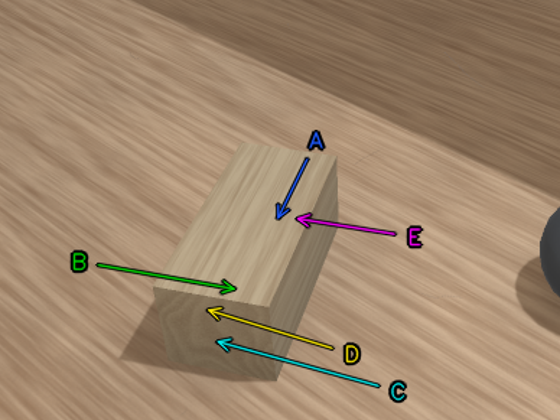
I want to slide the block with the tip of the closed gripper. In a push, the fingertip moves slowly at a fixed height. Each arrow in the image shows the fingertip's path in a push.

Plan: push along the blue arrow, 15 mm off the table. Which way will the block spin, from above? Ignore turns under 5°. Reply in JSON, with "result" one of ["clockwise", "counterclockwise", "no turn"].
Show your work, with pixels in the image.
The push goes from (307, 158) to (278, 217).
In the image, it goes mostly down.
The center of mass is at (257, 252). Projected to the push's height, it's at (257, 257).
The push's line passes through the center of mass.
Pushing down, through the center of mass, slides it with almost no turn.
Answer: {"result": "no turn"}
